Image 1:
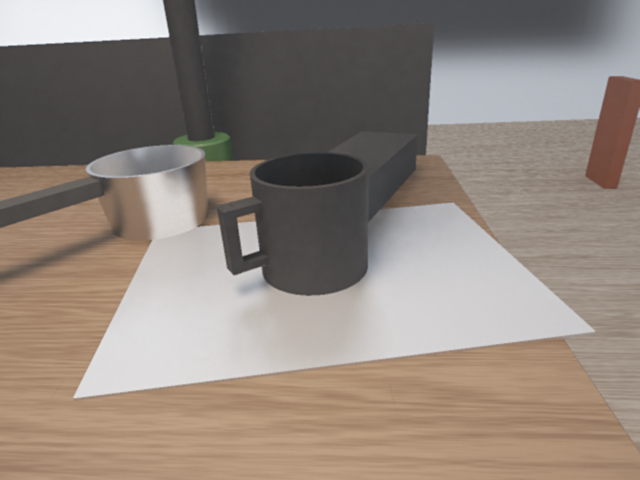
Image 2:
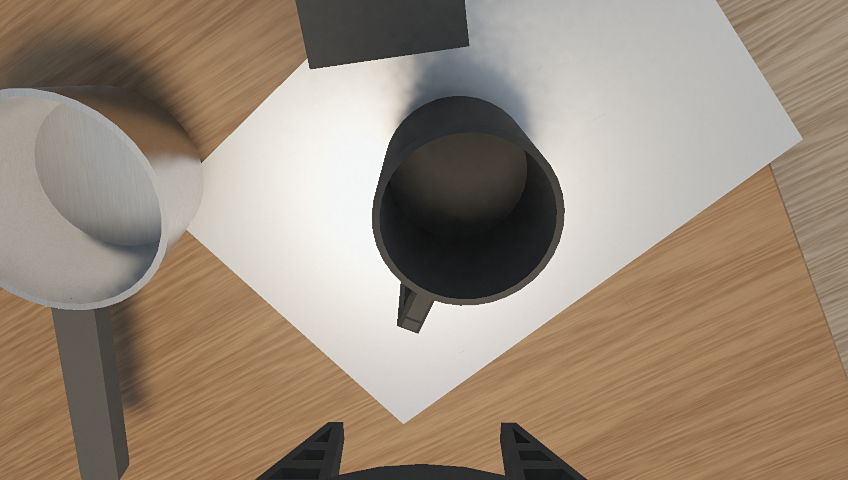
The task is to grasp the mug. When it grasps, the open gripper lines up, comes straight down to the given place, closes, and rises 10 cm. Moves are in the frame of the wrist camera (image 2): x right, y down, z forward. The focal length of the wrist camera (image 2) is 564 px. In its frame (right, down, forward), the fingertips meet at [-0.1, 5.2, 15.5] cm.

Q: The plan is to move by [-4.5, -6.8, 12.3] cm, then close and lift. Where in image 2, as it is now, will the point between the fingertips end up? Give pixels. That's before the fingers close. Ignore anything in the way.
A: [331, 207]

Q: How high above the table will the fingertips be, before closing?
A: 5.3 cm

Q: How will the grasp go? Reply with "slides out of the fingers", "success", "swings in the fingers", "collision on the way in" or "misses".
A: collision on the way in

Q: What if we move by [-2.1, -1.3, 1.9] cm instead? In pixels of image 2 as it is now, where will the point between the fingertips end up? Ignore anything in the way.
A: [355, 368]

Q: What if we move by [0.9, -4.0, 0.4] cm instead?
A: [453, 284]

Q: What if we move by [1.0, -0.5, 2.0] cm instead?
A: [453, 391]

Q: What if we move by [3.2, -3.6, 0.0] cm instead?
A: [536, 298]
